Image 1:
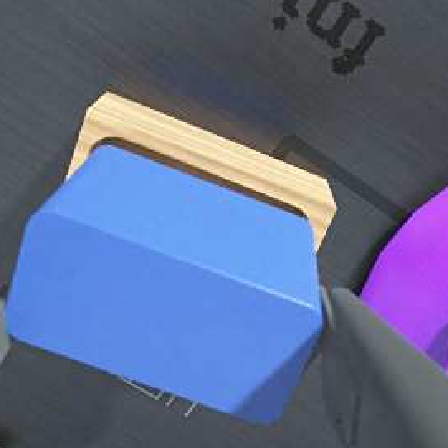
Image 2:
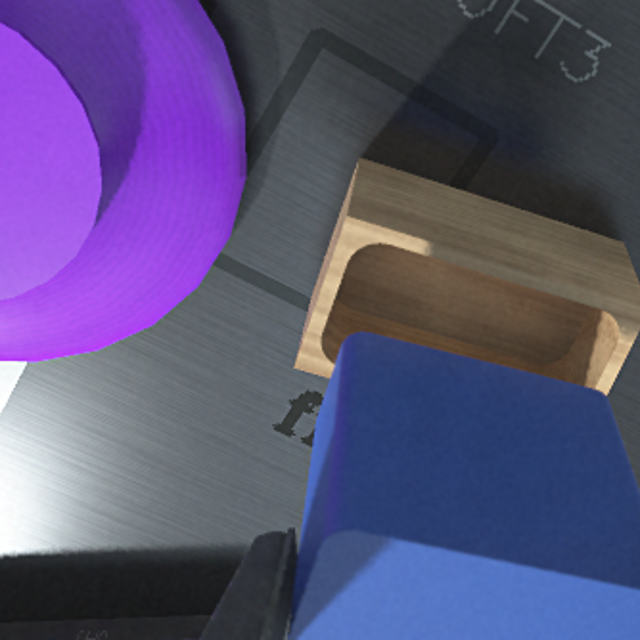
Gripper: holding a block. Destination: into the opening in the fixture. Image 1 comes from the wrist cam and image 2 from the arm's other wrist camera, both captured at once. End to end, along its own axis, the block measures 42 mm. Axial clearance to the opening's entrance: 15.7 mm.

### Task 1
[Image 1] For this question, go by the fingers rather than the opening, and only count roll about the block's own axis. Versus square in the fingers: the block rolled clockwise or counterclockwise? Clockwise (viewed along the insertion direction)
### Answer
Clockwise
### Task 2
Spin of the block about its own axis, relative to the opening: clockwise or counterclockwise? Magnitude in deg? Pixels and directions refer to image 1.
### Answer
Counterclockwise, 1 degree
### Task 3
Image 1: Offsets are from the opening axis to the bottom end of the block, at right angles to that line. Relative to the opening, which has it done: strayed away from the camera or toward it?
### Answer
toward
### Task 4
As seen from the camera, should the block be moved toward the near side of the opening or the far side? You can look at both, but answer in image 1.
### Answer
far
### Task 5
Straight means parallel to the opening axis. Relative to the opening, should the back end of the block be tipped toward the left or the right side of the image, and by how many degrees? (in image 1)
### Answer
Toward the right side, 2 degrees
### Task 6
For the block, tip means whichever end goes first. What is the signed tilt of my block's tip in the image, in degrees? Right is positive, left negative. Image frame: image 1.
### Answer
2°
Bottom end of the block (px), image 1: [190, 233]
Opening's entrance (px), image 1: [188, 229]
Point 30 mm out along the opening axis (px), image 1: [176, 279]
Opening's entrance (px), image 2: [470, 339]
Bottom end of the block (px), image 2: [463, 415]
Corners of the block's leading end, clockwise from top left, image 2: [347, 326], [615, 393], [568, 495], [310, 437]
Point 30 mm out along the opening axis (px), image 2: [476, 454]
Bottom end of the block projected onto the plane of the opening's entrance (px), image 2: [461, 359]
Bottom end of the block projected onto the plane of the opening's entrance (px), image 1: [195, 210]
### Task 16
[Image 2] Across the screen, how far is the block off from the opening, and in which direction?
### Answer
1.7 mm to the left
